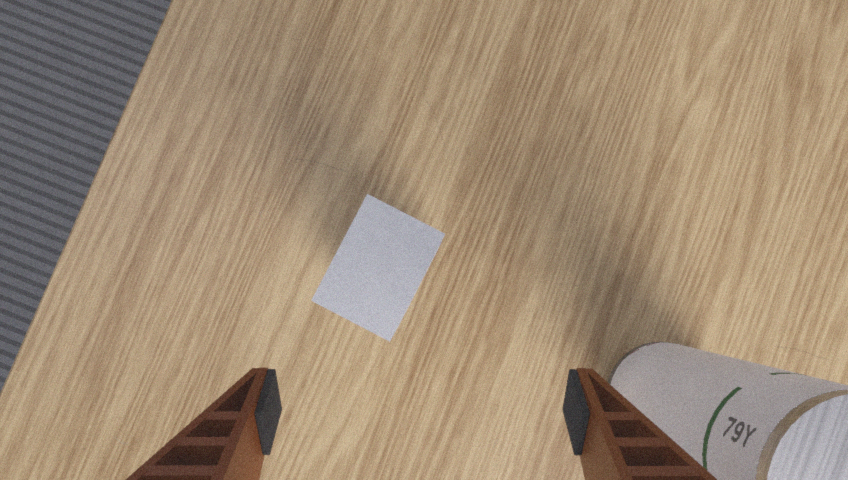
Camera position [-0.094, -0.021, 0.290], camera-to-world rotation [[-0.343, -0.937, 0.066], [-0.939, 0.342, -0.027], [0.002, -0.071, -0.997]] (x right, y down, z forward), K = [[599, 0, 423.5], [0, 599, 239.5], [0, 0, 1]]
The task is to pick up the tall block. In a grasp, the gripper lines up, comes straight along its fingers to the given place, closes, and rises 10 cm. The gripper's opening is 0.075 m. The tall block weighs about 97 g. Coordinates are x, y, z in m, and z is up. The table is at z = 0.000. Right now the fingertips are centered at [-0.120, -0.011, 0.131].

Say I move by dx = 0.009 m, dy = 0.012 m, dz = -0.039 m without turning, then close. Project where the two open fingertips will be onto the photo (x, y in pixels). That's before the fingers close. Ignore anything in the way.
[265, 355] and [494, 355]

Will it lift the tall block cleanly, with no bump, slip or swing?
No
